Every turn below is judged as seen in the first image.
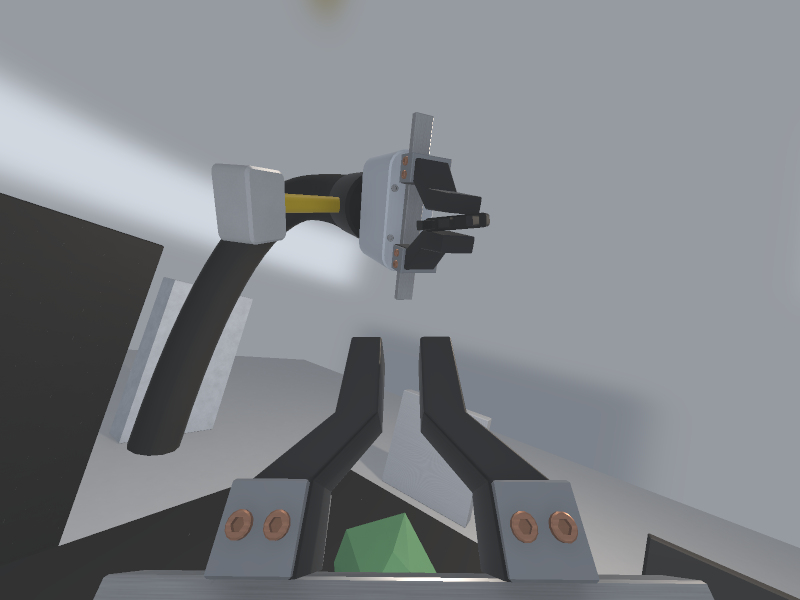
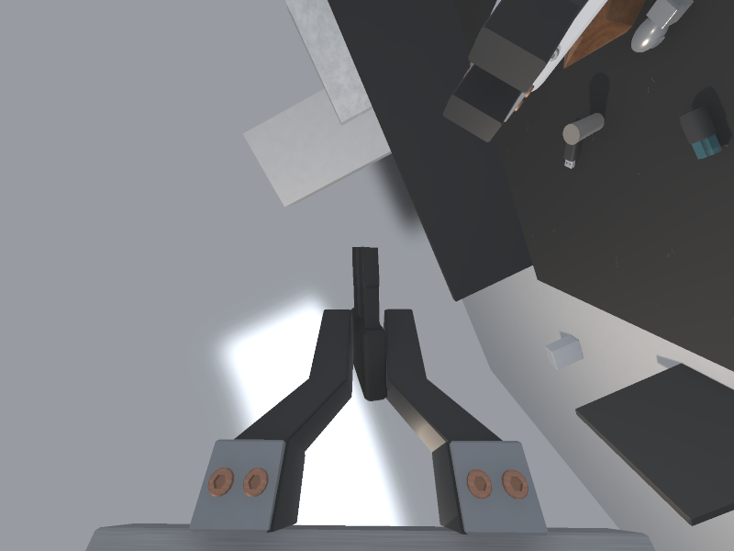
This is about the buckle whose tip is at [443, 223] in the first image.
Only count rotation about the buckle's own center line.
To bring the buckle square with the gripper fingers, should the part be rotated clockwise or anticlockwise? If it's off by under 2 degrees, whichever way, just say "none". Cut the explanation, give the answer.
Clockwise

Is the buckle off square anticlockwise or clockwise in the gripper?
Anticlockwise
